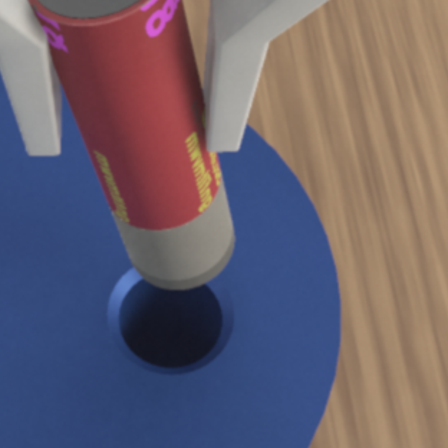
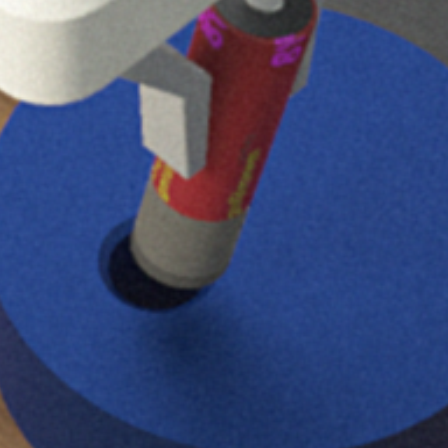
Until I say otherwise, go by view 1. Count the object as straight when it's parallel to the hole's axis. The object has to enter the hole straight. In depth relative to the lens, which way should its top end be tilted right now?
Toward the lens

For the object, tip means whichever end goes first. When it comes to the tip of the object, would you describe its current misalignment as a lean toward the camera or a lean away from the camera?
Toward

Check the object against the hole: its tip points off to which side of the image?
Right

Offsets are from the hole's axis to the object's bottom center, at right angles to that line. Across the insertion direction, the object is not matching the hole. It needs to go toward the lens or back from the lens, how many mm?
Toward the lens, 7 mm.

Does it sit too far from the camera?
Yes.

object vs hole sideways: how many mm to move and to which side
1 mm, left
